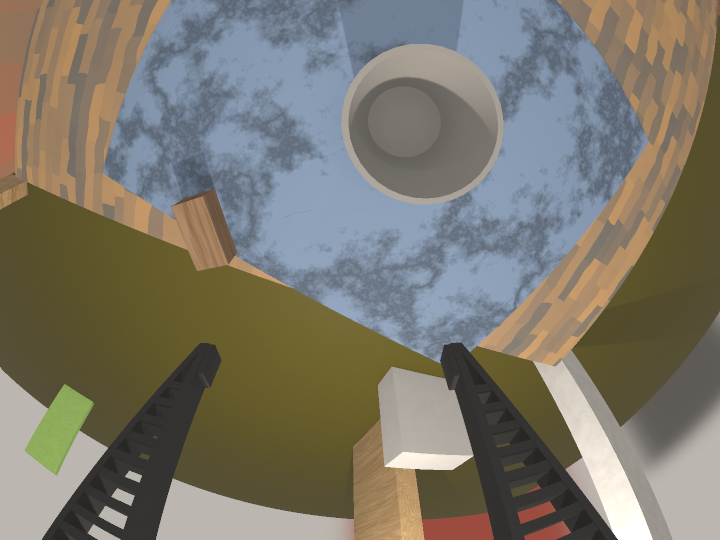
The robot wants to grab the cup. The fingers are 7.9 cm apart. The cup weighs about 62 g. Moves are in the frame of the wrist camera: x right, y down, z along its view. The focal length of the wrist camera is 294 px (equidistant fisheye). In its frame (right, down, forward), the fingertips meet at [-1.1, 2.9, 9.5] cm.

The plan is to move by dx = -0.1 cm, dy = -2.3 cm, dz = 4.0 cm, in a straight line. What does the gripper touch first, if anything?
Nothing

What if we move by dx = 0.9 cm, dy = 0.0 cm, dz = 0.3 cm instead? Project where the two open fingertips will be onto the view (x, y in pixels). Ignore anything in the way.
[243, 351] and [462, 348]

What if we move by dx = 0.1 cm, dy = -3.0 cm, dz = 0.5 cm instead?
[225, 269] and [443, 265]

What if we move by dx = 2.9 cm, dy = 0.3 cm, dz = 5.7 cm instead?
[318, 331] and [463, 326]

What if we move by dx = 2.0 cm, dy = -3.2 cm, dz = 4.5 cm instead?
[296, 265] and [457, 263]
